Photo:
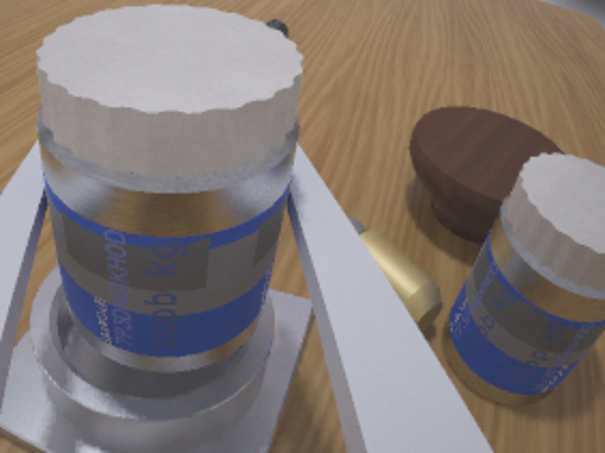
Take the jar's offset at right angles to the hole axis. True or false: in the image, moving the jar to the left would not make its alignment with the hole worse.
True
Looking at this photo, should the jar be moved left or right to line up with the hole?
It should be moved left.
